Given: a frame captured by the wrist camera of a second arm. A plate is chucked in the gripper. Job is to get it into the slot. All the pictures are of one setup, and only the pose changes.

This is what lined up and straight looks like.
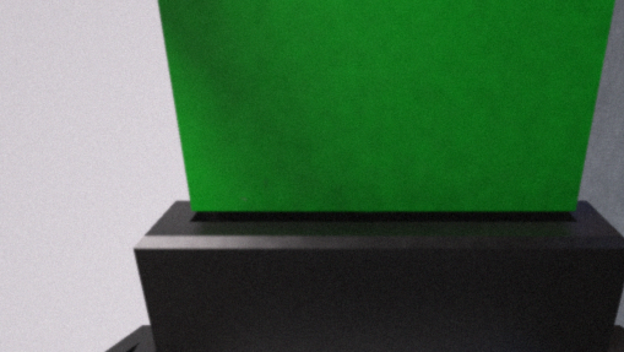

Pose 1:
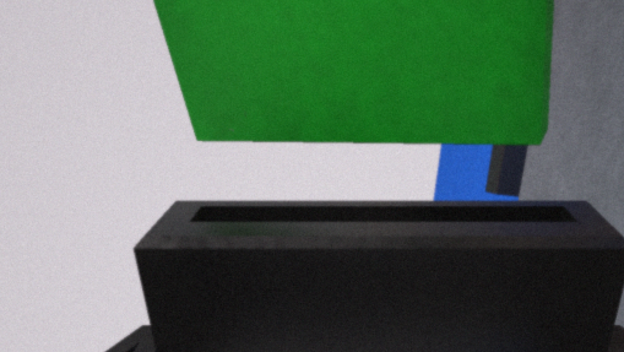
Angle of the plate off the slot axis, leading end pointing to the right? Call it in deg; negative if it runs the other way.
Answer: 7.6

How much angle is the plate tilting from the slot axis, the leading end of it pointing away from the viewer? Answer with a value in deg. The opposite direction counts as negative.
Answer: 5.3

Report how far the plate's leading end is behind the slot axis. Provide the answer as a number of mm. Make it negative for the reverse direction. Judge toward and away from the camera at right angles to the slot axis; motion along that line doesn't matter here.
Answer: 6.3

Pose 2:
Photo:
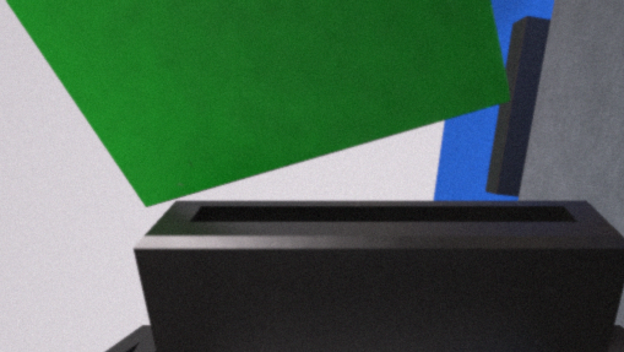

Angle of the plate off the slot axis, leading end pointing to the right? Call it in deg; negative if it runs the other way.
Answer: 20.4

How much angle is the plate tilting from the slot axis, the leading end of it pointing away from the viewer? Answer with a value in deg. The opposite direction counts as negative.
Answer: 7.7

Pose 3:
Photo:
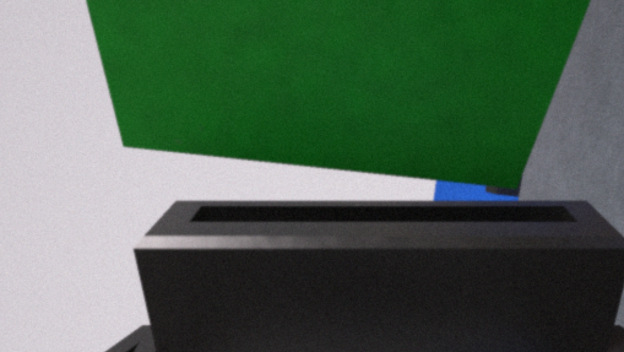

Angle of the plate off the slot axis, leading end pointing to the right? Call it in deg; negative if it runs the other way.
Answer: -6.0

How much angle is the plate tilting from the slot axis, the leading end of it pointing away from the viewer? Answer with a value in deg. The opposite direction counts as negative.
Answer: 20.8

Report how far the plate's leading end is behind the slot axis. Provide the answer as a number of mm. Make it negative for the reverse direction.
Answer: 1.2

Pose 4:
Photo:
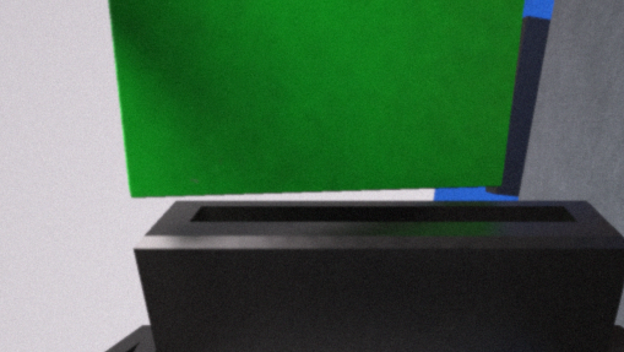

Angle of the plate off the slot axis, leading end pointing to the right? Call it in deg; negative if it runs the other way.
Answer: -2.6

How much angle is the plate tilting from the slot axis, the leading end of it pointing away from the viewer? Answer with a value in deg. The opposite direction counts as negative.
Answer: -8.3

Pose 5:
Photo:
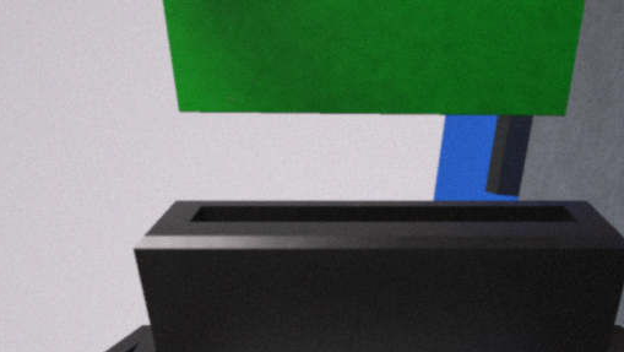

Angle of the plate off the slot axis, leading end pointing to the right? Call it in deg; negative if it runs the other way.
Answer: -0.5

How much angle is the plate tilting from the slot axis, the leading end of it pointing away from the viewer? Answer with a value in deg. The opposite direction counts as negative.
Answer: -0.7

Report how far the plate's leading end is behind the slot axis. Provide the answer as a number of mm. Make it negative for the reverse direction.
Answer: 6.6

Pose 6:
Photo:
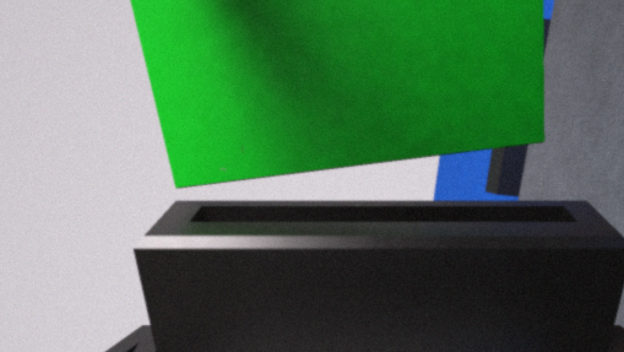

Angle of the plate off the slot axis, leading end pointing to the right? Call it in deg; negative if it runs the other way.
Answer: 6.9

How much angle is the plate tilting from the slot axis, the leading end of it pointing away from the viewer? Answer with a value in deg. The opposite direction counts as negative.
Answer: -8.6

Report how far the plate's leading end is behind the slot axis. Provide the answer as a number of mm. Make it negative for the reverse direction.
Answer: 6.1

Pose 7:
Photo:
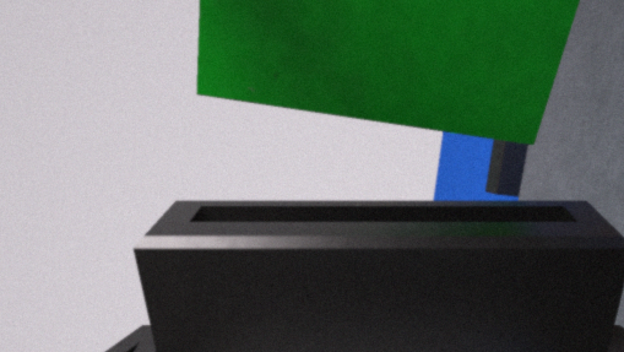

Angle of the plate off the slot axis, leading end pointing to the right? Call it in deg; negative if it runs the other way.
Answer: -10.3

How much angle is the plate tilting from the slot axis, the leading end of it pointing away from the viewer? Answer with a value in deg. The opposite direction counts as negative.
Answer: -1.0

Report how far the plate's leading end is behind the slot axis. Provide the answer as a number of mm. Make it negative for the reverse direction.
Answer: 15.4
